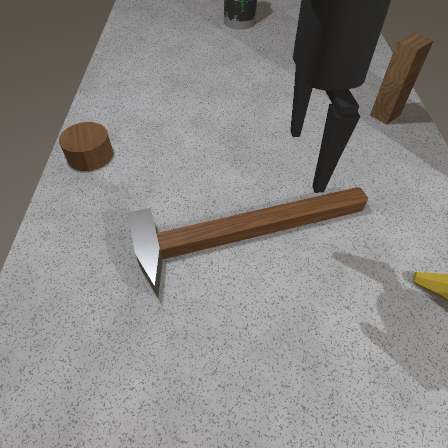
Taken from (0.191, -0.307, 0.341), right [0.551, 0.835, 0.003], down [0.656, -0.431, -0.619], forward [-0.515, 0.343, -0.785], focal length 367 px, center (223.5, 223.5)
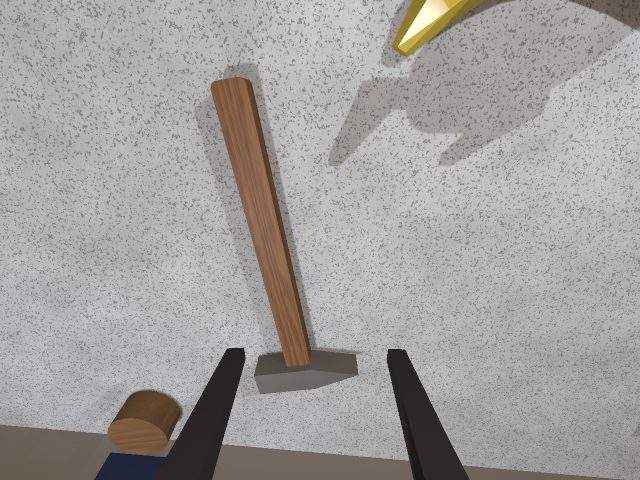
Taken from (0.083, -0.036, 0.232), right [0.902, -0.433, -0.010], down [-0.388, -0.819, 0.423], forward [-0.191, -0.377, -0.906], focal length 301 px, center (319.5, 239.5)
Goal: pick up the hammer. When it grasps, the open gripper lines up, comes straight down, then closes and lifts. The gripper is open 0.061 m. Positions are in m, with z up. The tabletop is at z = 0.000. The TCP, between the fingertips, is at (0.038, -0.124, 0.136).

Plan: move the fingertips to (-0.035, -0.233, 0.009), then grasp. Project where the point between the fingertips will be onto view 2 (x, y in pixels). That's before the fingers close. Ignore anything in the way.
(300, 353)

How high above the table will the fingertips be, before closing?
0.009 m

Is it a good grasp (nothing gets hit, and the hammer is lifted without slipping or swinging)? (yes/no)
yes

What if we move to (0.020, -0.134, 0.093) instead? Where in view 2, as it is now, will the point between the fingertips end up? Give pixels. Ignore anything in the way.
(297, 317)

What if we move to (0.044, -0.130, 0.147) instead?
(335, 379)

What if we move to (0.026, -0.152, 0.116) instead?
(318, 367)

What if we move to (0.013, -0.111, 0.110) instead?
(261, 311)
